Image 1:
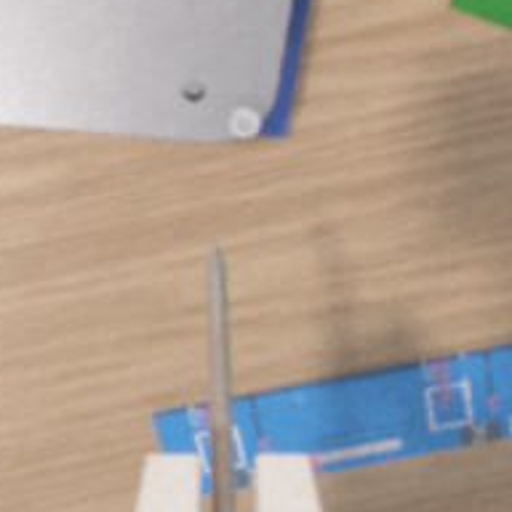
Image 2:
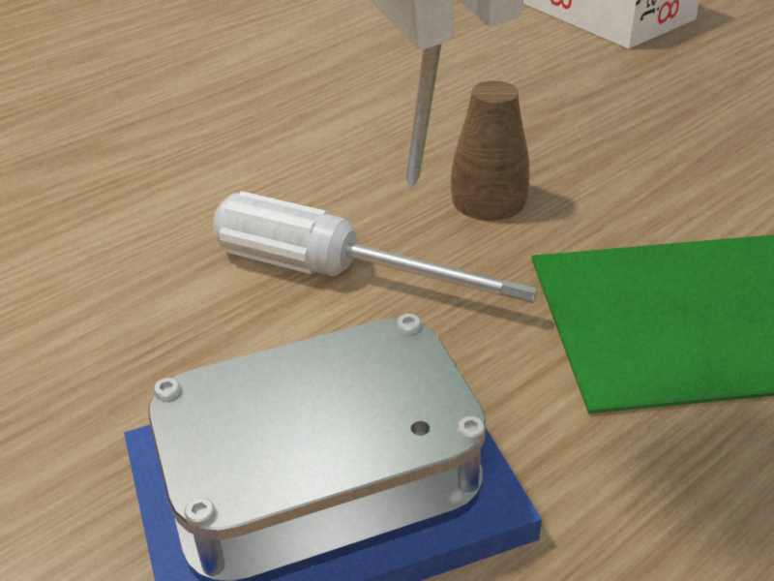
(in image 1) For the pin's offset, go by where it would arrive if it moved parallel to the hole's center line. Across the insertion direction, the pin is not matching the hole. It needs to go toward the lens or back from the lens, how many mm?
Back from the lens, 3.3 mm.
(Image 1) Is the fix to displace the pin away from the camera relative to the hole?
Yes
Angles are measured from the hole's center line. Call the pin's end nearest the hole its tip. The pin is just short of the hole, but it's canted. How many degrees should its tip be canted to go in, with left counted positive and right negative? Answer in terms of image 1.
+4°
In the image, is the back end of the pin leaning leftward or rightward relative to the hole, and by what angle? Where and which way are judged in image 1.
Leftward, 4°
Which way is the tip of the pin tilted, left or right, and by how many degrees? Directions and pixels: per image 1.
Right, 4 degrees
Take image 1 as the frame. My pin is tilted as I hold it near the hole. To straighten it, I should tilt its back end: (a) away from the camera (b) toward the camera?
b
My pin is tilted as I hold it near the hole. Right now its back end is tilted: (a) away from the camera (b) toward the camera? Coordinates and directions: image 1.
a
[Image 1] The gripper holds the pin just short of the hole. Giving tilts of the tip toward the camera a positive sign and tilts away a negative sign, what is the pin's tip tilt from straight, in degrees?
+17°
